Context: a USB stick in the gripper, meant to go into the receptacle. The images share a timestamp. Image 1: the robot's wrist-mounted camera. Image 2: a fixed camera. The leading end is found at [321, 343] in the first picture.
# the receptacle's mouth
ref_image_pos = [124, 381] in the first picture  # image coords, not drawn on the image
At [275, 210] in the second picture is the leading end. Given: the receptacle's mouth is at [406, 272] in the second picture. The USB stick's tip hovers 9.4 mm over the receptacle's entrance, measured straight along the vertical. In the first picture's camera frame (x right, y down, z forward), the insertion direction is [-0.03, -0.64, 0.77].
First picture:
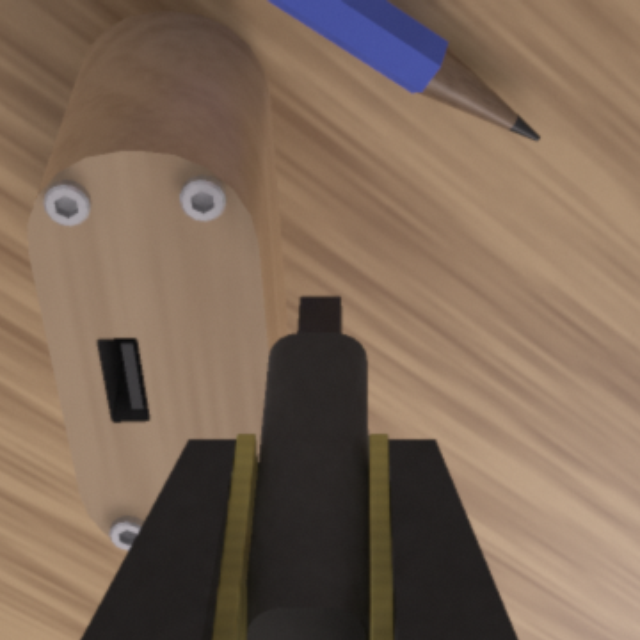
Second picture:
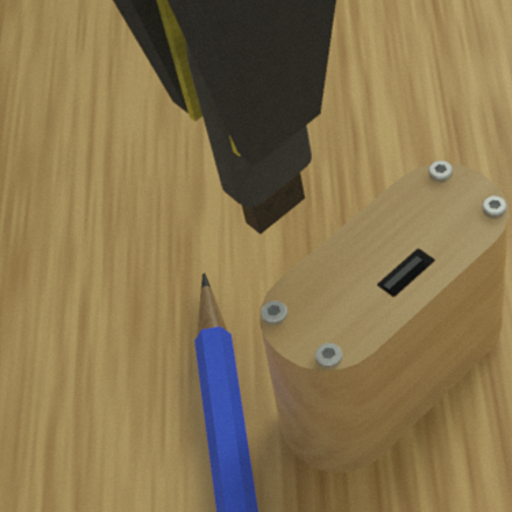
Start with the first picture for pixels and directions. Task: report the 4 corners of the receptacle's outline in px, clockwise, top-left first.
[95, 338], [137, 337], [150, 421], [111, 422]
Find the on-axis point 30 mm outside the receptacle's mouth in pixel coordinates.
[90, 551]
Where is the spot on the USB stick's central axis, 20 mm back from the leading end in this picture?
[317, 449]
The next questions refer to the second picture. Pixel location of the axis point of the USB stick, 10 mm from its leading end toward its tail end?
[268, 178]
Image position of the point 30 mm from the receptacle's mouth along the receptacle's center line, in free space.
[402, 171]
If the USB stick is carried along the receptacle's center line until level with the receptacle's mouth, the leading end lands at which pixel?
[280, 240]
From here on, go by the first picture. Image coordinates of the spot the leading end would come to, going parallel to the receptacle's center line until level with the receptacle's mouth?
[321, 296]
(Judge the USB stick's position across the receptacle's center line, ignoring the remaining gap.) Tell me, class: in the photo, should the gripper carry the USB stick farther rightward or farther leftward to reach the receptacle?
It should carry it farther leftward.
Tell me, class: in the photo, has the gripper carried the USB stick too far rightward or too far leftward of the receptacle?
It has carried it too far rightward.
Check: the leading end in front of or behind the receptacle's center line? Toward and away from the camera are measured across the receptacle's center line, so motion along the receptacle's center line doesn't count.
in front
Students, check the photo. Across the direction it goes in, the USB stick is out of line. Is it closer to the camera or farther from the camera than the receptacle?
Closer
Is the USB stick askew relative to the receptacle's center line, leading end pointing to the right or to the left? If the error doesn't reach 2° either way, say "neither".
neither
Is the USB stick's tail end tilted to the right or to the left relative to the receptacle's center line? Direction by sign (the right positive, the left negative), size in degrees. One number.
-1
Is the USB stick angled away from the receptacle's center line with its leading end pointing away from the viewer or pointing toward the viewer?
away
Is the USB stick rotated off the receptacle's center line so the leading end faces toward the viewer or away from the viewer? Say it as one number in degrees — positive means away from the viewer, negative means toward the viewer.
3
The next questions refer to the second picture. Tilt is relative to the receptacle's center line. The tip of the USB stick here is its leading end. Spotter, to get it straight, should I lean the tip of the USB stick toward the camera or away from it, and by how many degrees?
Toward the camera, 3°
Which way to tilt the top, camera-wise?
Away from the camera.
